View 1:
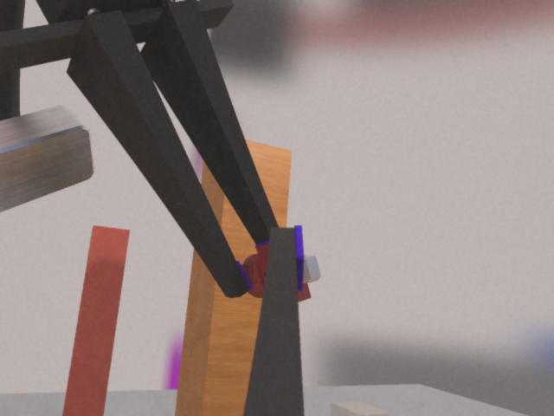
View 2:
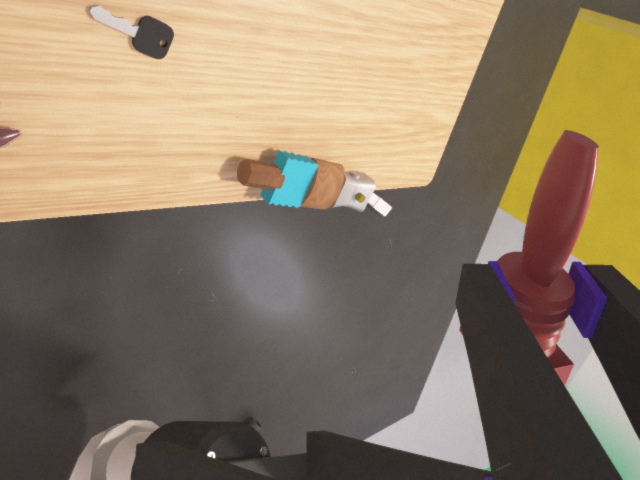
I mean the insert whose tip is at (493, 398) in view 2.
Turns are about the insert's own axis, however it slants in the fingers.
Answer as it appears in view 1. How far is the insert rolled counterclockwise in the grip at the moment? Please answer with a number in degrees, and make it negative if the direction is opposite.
-16
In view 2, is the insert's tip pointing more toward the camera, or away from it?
Away
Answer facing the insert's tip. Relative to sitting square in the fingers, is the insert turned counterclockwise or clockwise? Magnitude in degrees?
Clockwise, 16 degrees
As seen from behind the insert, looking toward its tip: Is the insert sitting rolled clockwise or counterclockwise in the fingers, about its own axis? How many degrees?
Counterclockwise, 16 degrees
